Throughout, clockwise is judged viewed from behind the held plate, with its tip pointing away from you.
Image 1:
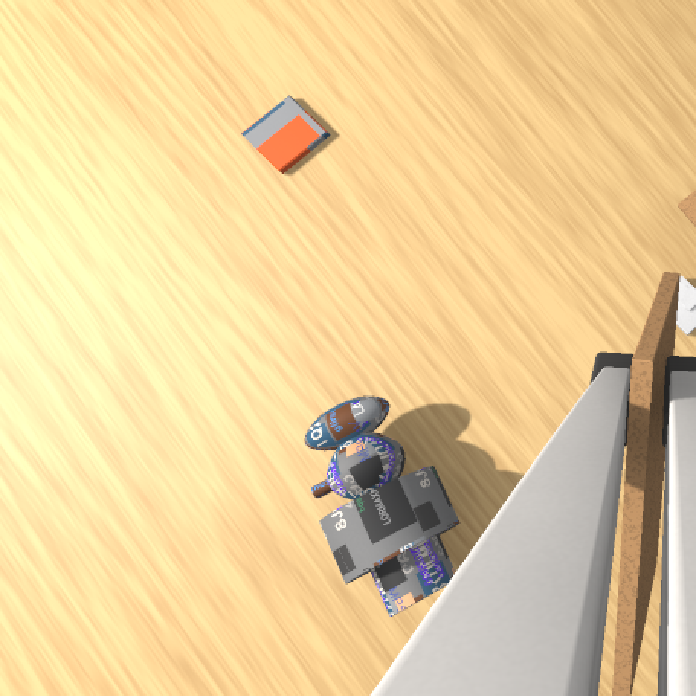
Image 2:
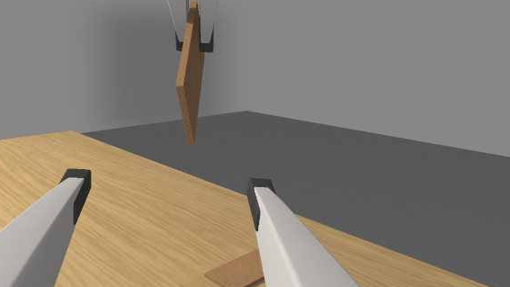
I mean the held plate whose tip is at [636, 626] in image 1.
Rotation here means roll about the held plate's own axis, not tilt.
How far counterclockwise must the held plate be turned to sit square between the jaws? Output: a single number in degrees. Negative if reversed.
6
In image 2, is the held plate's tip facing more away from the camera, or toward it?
Toward
